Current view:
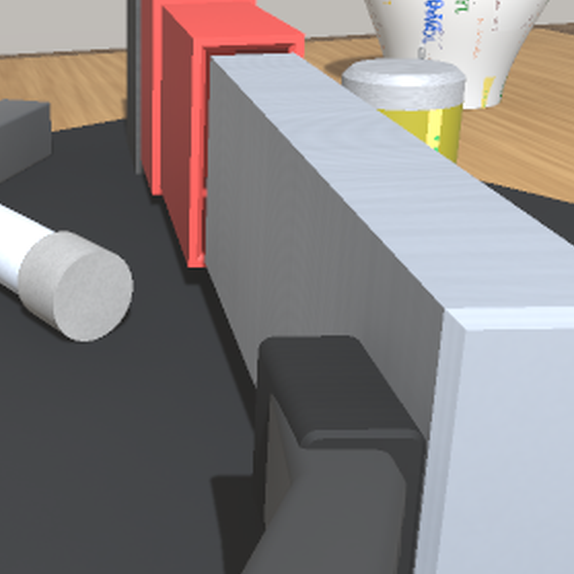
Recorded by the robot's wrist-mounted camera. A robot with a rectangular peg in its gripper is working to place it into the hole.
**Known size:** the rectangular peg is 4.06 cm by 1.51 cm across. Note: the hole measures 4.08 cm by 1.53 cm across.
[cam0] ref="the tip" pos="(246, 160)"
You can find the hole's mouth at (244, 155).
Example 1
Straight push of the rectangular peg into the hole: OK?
Yes. It's lined up and straight, so guide it straight in.
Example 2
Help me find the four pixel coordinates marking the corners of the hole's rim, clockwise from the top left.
(206, 51), (290, 48), (279, 254), (201, 255)
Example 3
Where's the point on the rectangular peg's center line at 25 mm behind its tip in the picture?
(275, 200)
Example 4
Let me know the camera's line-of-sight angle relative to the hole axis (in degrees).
18°
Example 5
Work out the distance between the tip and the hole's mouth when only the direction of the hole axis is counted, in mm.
3.0 mm
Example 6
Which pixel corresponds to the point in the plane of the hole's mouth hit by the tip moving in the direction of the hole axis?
(243, 156)
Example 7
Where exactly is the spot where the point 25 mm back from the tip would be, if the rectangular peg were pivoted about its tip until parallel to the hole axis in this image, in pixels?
(274, 199)
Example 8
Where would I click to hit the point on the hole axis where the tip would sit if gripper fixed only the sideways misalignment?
(247, 160)
